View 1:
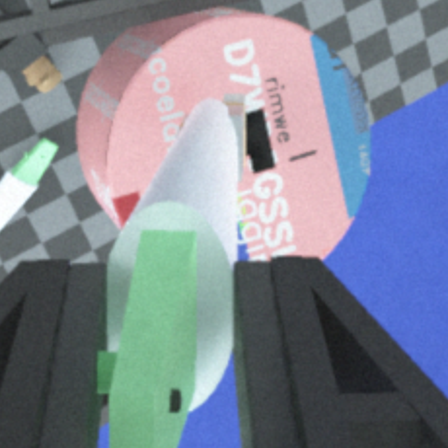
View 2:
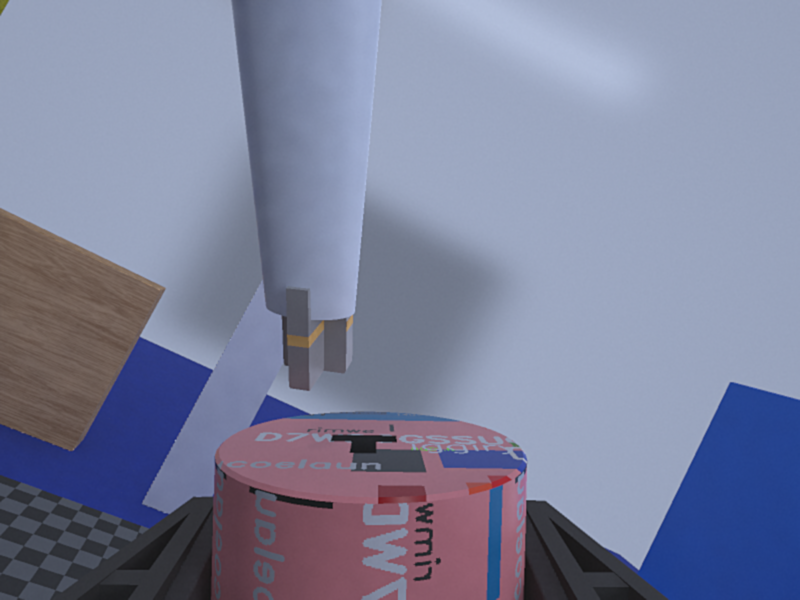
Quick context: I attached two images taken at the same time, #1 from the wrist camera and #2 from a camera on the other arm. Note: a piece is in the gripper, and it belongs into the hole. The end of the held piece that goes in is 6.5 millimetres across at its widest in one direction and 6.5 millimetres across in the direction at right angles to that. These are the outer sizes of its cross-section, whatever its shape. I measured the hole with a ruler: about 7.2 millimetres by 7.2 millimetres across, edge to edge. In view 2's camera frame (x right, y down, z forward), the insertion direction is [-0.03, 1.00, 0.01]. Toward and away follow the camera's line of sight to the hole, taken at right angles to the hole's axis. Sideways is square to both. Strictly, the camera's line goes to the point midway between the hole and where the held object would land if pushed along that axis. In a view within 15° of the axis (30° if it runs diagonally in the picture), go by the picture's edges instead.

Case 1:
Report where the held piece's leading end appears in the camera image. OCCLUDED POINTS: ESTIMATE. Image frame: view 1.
(215, 123)
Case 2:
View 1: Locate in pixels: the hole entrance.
(241, 146)
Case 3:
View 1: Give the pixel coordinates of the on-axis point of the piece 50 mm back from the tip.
(163, 332)
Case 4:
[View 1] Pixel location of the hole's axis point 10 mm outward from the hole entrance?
(270, 162)
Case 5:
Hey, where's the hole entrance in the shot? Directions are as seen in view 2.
(363, 443)
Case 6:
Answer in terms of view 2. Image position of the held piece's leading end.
(311, 374)
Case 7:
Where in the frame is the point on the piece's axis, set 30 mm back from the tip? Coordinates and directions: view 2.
(306, 34)
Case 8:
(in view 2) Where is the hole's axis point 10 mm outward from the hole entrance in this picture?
(366, 349)
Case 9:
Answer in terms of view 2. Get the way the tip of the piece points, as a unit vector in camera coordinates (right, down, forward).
[-0.05, 0.93, 0.36]
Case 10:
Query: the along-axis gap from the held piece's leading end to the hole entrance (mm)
7.9 mm
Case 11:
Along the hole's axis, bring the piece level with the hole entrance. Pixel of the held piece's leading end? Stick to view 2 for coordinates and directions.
(308, 455)
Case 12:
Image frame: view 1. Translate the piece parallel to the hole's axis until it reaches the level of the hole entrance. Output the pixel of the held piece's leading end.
(195, 112)
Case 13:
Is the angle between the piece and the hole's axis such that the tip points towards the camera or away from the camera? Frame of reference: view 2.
Away
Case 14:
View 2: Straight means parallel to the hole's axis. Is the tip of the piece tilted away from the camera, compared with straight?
Yes
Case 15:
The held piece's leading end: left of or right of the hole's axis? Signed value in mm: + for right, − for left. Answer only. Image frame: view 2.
-5.5
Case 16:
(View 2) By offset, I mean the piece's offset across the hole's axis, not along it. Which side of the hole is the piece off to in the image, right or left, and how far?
Left, 5.5 mm
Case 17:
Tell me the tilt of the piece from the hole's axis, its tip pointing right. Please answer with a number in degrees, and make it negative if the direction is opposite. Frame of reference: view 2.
1.0
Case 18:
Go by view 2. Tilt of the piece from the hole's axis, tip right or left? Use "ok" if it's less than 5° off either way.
ok
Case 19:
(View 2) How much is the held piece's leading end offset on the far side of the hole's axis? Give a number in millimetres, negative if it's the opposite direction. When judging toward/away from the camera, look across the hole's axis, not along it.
-4.1
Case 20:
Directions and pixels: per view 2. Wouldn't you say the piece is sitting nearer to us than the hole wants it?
Yes
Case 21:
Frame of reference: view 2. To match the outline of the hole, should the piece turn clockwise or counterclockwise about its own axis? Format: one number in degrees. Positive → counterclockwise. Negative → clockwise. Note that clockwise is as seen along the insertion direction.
12.3
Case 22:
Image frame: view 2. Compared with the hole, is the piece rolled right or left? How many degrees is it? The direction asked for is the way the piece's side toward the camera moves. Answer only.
Left, 12.3°
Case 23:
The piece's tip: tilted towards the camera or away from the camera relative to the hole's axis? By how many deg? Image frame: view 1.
Away, 15.2°
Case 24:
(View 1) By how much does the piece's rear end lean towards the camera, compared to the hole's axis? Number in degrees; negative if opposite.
15.2
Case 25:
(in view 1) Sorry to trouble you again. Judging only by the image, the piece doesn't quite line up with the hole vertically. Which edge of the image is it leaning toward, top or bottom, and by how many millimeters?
Top, 0.8 mm
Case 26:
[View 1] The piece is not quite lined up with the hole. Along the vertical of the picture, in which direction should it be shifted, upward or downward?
Downward
